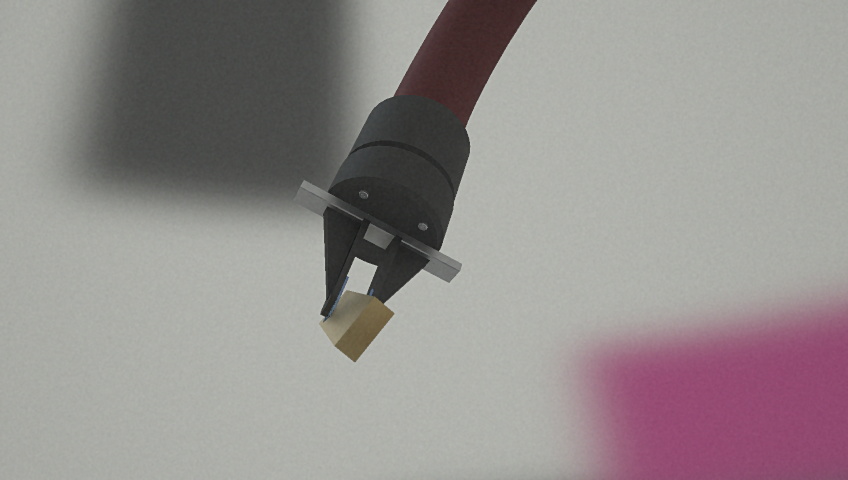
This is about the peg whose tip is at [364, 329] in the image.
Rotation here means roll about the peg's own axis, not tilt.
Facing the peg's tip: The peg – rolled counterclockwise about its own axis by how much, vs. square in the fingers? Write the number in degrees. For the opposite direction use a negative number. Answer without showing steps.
-13
